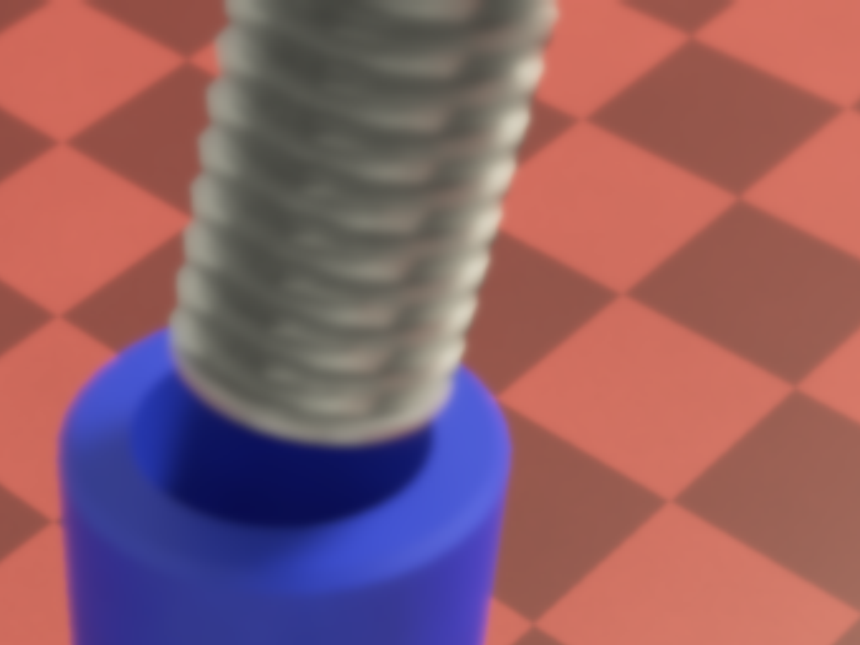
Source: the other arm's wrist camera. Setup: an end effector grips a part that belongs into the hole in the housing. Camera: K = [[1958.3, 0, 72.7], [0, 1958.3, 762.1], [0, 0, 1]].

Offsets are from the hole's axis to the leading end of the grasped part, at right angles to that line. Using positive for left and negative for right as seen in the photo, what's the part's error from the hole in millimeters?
-1 mm

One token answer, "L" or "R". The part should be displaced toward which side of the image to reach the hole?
L

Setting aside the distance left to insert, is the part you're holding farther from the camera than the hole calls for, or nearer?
Nearer

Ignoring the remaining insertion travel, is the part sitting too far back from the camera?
No.

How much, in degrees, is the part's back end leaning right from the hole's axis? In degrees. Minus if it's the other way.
9

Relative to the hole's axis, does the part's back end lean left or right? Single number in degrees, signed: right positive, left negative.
9

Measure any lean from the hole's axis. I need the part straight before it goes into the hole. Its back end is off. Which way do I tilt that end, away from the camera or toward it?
Toward the camera.

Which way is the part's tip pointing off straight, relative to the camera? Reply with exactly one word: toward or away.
toward

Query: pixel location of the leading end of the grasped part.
(308, 365)

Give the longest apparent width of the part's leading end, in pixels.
282

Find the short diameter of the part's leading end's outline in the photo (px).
146

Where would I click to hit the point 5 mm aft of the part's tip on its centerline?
(346, 196)

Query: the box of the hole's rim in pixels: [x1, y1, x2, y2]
[129, 340, 434, 530]

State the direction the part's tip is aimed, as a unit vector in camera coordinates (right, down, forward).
[-0.11, 0.72, 0.68]

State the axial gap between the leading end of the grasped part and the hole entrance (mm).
3

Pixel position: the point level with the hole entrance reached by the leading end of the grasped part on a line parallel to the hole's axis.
(304, 457)
